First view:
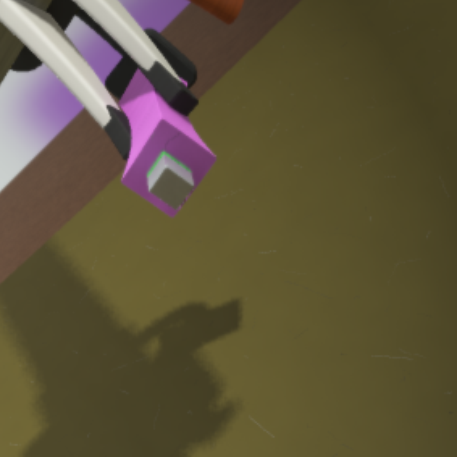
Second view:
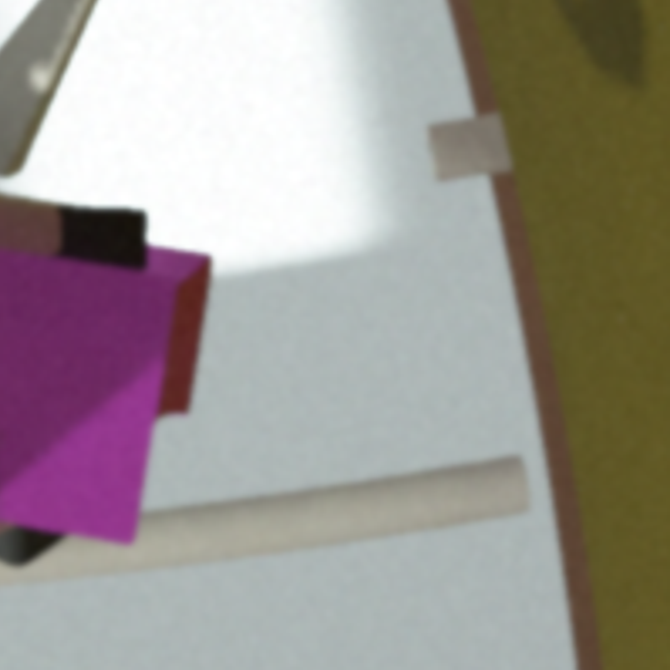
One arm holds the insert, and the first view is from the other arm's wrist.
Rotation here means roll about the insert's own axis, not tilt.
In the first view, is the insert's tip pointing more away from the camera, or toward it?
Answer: Toward
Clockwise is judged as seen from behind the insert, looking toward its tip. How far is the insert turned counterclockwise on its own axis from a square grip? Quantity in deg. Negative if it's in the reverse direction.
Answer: -7
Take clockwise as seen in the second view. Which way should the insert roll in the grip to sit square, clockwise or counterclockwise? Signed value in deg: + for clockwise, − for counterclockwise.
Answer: -7
